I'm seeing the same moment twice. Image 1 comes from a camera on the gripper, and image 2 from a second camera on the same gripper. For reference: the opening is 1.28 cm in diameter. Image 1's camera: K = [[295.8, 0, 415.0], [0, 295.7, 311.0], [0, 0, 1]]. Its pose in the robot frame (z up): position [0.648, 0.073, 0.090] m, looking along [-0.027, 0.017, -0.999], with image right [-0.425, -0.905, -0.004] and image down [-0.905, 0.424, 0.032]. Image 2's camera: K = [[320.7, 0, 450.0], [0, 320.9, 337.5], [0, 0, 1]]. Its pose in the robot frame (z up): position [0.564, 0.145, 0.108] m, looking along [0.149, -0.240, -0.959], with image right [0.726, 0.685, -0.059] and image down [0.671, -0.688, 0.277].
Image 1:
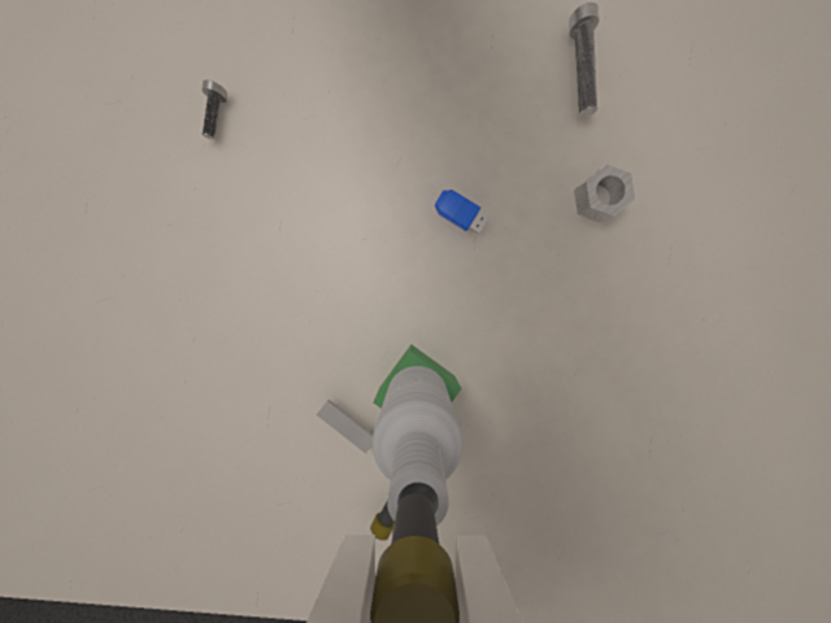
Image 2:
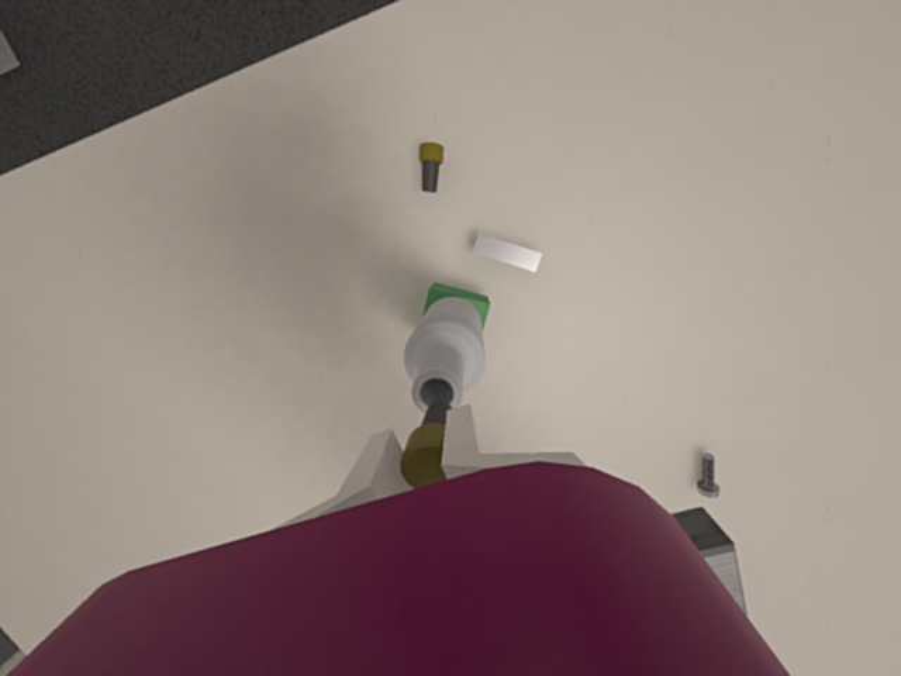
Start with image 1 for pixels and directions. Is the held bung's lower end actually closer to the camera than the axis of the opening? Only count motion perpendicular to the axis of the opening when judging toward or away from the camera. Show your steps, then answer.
Image 1: tip at [415, 511], opening at [418, 502]
Image 2: tip at [440, 415], opening at [436, 393]
Let g be the gap along the axis, d the offset away from image 1's camera, and s the offset to the right in image 1
s ≈ -0.8 mm
In image 1 it looks 2.2 mm out along the axis: 0.57 g + 0.82 d + 0.01 s = 2.2
In image 2 it looks 6.9 mm out along the axis: 0.45 g - 0.74 d + 0.5 s = 6.9
Solving: g = 9.6 mm, d = -4.0 mm
Final answer: yes

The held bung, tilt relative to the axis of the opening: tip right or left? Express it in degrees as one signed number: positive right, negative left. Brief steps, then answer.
Tip at [415, 511]
20 mm back along its center line: [415, 579]
If it were straight, that would be at [415, 579]
The difference has a component of 0.0 px left
At about 4.8 px/mm, that's 0.0 / 4.8 = 0.0 mm
Its rear end leans asin(0.0 / 20) = 0° that way
Final answer: 0

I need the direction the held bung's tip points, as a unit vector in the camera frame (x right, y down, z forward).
[0.00, -0.03, 1.00]

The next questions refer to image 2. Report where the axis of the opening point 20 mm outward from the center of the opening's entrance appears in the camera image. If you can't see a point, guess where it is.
[430, 422]

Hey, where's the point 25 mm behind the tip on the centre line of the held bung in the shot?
[432, 462]

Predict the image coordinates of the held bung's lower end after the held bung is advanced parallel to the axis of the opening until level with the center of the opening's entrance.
[442, 402]

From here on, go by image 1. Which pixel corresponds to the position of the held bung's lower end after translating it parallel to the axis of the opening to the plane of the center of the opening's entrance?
[415, 489]
